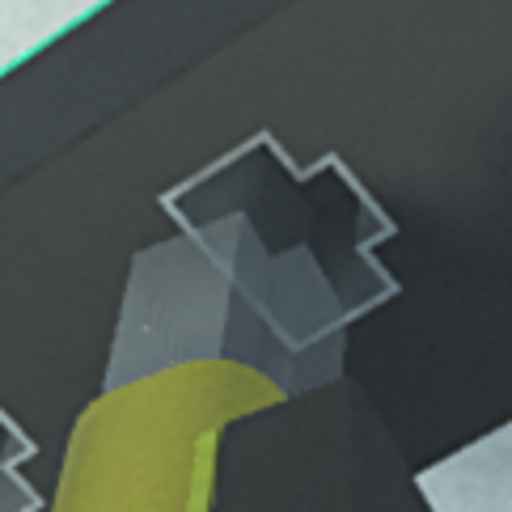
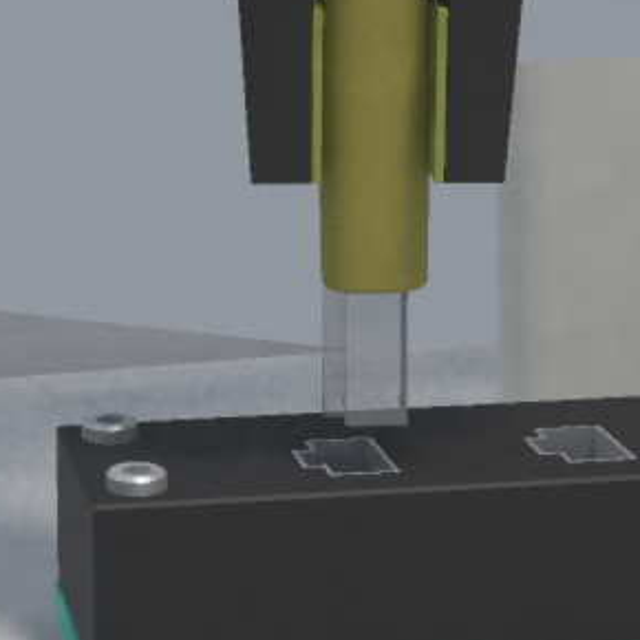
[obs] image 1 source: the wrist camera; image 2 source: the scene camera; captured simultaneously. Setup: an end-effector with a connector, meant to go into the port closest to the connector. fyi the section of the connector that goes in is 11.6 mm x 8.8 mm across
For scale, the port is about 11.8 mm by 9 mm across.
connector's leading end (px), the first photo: (237, 312)
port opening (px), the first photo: (280, 244)
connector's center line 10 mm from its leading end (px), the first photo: (221, 419)
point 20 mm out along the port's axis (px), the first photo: (245, 460)
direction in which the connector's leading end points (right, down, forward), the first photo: [0.03, -0.40, 0.92]
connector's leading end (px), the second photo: (373, 411)
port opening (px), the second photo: (351, 456)
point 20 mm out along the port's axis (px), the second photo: (355, 280)
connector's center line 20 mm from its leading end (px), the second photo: (373, 233)
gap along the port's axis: 5.1 mm
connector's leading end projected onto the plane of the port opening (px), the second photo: (372, 455)
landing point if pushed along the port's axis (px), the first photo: (246, 262)

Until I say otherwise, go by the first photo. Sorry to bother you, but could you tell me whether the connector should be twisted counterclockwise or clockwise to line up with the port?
Counterclockwise

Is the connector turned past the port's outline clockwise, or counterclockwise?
clockwise

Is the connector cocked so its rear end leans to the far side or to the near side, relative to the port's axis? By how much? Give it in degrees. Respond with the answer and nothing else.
near side, 1.0 deg

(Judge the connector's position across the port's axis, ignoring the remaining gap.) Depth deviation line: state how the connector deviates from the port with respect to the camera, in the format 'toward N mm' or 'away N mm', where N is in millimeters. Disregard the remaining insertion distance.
away 1.6 mm

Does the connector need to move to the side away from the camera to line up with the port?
No

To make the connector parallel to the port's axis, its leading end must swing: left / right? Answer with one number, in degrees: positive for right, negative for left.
+1.0

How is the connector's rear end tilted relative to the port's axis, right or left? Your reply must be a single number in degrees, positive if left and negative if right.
-1.0

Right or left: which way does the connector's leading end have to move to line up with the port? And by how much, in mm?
right, 1.7 mm
